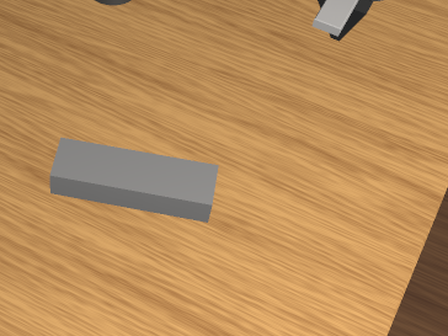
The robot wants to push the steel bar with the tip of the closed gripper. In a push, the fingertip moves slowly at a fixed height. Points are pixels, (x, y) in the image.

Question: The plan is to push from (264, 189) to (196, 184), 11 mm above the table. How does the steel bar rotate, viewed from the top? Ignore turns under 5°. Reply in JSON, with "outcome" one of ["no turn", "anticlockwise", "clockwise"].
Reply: {"outcome": "no turn"}

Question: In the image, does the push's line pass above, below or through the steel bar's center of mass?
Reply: Through it

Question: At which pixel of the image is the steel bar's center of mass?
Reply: (133, 179)

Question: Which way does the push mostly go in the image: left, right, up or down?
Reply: left
